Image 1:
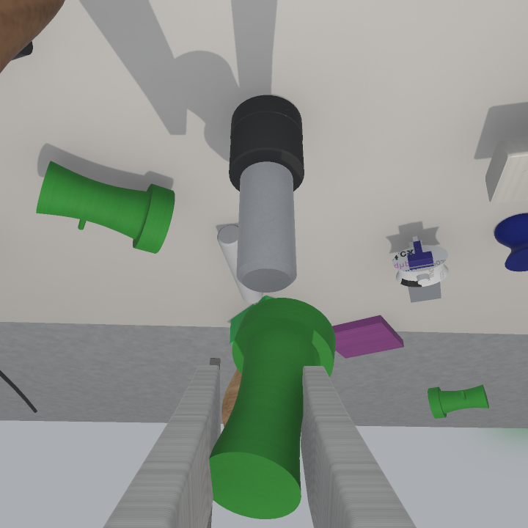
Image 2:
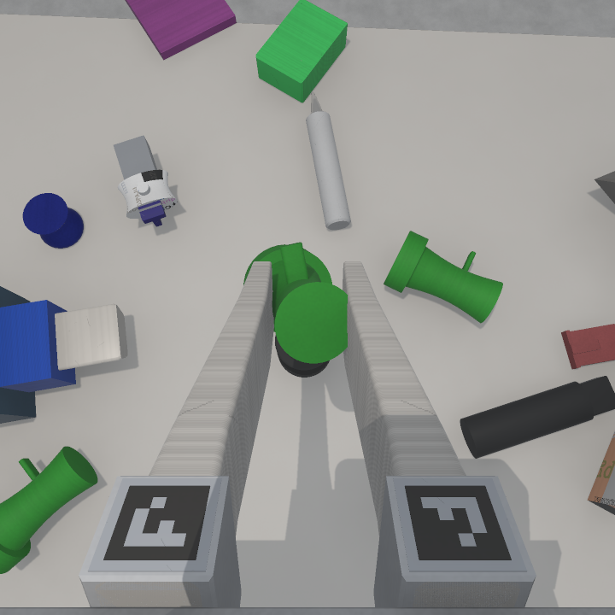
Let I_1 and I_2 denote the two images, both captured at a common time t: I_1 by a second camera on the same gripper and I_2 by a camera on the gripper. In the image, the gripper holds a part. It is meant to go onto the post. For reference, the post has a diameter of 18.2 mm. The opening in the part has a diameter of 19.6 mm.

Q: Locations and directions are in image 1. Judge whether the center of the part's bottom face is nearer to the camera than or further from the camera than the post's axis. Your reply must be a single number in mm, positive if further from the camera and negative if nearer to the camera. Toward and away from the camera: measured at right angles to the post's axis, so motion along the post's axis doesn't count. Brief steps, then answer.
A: Image 1: leading end at [287, 337], post at [266, 281]
Image 2: leading end at [285, 286], post at [303, 319]
Let g be the gap along the axis, d the offset away from image 1's camera, and s the offset to the right in image 1
s ≈ 5.9 mm
In image 1 it looks 16.7 mm out along the axis: 0.87 g + 0.49 d - 0.01 s = 16.7
In image 2 it looks 11.7 mm out along the axis: 0.22 g + 0.98 d = 11.7
Solving: g = 14.4 mm, d = 8.7 mm
Answer: 8.7
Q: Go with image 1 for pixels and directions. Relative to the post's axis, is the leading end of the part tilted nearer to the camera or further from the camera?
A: further
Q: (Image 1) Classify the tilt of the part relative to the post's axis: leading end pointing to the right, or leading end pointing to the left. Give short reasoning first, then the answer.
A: Leading end at [287, 337]
30 mm back along its center line: [267, 415]
If it were straight, that would be at [289, 443]
The difference has a component of 21.9 px to the left
At about 3.95 px/mm, that's 21.9 / 3.95 = 5.5 mm
Its back end leans asin(5.5 / 30) = 11° that way, so its leading end points to the right
Answer: right
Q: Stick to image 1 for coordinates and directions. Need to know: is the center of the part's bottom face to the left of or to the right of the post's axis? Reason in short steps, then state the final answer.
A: Leading end at [287, 337], post at [266, 281]
Gap along the axis ≈ 14.3 mm
Pushed straight on, it lands at [286, 294]
Its miss has a component of 19.4 px to the right
Scale that way ≈ 3.26 px/mm
Offset = 19.4 / 3.26 = 6.0 mm
Answer: right
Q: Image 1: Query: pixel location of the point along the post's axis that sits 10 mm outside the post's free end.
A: [266, 311]
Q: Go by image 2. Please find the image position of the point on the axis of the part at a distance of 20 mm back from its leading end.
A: [295, 298]
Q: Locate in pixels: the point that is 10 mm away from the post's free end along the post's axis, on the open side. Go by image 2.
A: [303, 313]
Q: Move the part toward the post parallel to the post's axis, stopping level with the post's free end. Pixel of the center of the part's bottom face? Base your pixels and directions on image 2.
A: [286, 297]
